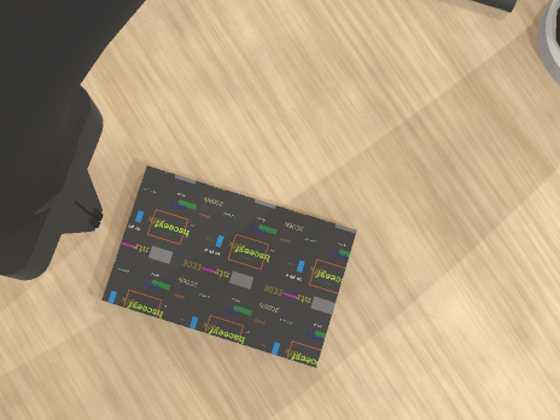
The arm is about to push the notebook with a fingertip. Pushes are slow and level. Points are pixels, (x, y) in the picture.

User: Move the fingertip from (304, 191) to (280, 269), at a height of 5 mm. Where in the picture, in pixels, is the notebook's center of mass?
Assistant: (230, 265)

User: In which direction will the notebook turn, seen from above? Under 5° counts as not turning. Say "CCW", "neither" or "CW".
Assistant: CW
